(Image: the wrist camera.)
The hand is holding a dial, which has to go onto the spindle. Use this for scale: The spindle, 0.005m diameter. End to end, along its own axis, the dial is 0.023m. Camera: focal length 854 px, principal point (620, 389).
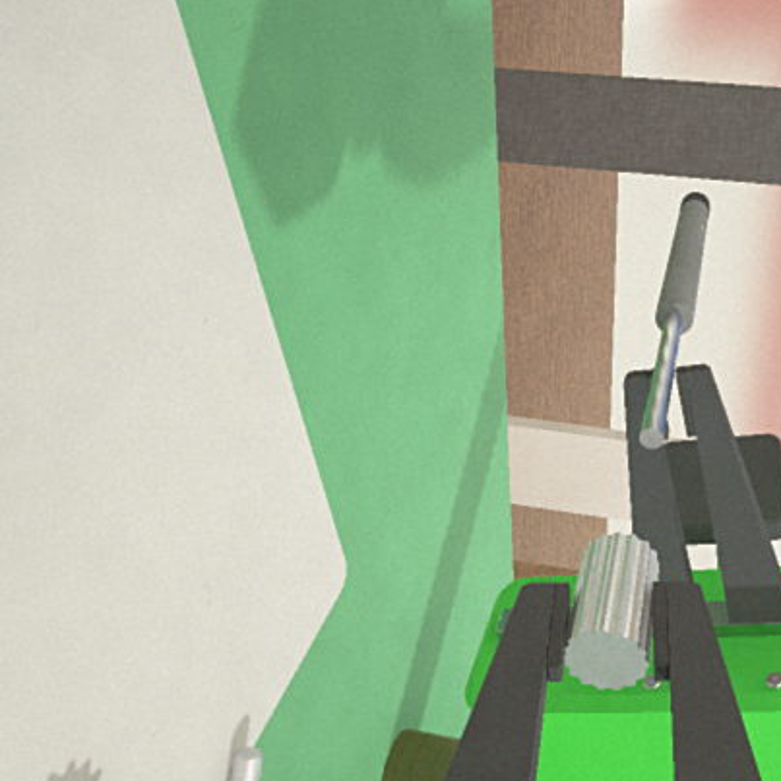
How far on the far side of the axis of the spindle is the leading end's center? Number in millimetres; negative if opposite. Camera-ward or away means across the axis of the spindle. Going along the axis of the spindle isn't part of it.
8.7

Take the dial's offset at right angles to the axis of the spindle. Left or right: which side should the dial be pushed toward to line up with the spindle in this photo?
right

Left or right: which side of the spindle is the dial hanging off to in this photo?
left
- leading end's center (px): (620, 561)
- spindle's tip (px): (651, 438)
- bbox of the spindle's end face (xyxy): [639, 428, 663, 448]
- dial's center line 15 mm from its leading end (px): (611, 622)
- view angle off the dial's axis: 44 deg
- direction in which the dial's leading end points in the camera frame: [0.11, -0.52, 0.84]
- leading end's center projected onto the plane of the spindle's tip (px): (638, 471)
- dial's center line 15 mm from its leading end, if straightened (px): (609, 619)
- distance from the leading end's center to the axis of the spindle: 8.8 mm
